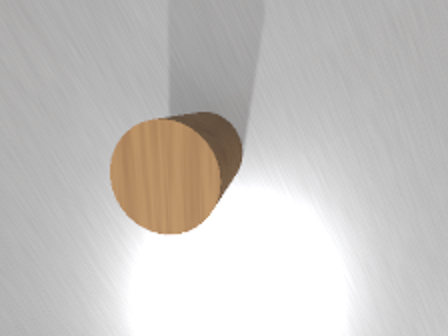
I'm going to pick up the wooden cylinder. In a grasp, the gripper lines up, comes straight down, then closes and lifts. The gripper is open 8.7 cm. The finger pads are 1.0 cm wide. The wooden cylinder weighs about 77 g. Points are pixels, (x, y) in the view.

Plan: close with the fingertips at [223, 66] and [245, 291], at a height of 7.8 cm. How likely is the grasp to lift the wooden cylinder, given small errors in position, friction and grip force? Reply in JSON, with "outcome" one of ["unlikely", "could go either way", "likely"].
{"outcome": "unlikely"}
